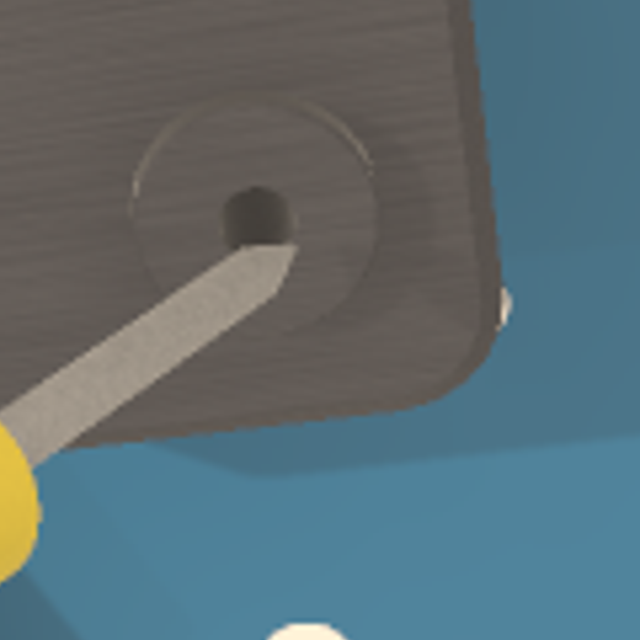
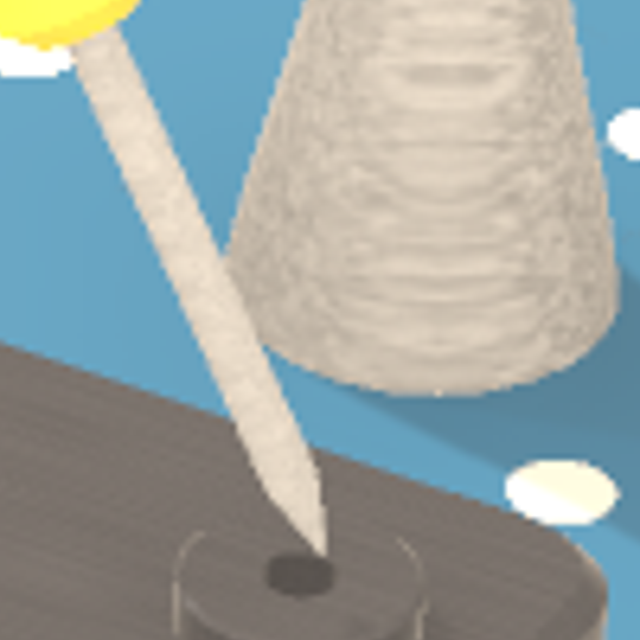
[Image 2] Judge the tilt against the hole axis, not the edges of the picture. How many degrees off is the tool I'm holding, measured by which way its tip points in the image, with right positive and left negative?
26.3°
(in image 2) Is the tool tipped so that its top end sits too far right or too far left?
left
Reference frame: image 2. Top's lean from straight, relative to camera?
15.2° away from the camera.
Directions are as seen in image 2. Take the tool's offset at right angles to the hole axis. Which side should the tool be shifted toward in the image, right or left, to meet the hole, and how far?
Left, 1 mm
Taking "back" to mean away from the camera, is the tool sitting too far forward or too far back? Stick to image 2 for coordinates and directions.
too far forward
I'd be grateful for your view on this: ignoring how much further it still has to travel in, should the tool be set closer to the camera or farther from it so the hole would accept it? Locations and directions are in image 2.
farther
